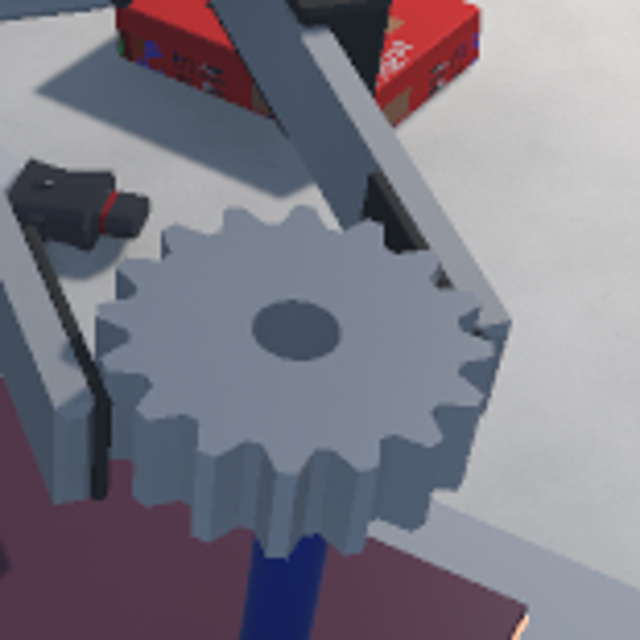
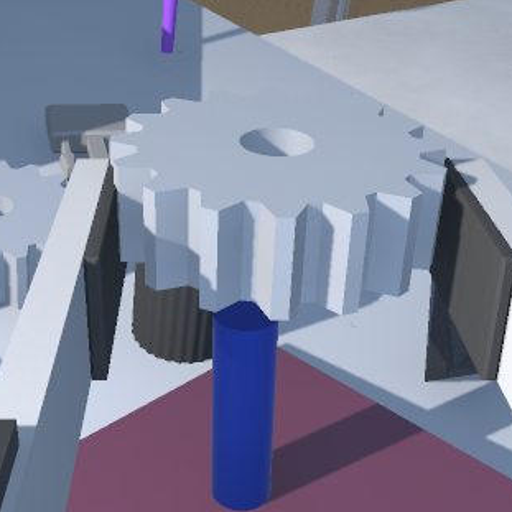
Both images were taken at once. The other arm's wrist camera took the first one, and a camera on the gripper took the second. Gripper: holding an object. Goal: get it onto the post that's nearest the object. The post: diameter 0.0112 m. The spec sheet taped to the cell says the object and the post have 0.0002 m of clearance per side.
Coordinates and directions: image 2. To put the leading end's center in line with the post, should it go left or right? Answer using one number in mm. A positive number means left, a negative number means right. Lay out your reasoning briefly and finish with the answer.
Leading end at (271, 231), post at (245, 313)
Gap along the axis ≈ 15.4 mm
Pushed straight on, it lands at (268, 313)
Its miss has a component of 22.5 px right
Scale that way ≈ 5.94 px/mm
Offset = 22.5 / 5.94 = 3.8 mm
Answer: 3.8
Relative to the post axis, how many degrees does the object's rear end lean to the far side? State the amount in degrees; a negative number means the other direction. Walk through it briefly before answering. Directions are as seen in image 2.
If it were straight, the object would be seen about 64° from end-on
It's seen about 62° from end-on
Its rear end leans 64 - 62 = 2° to the near side, so its leading end points to the far side
Answer: -2
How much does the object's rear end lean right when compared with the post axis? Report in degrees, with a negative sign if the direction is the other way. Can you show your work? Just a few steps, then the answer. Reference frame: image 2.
Leading end at (271, 231)
10 mm back along its center line: (275, 174)
If it were straight, that would be at (274, 174)
The difference has a component of 0.7 px right
At about 6.45 px/mm, that's 0.7 / 6.45 = 0.1 mm
Its rear end leans asin(0.1 / 10) = 1° that way, so its leading end points left
Answer: 1
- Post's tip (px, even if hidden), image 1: (299, 487)
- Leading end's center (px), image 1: (286, 416)
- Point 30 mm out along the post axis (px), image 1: (325, 332)
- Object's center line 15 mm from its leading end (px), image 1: (296, 333)
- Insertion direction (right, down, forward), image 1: [-0.11, 0.60, 0.79]
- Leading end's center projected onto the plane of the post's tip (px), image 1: (274, 492)
